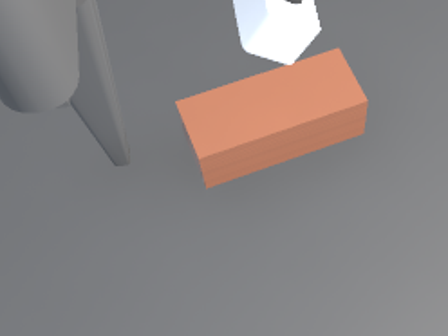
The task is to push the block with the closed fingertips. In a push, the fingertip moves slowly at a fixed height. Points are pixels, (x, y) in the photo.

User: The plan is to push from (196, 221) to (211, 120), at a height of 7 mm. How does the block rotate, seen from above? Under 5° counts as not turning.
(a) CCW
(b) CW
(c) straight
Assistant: b
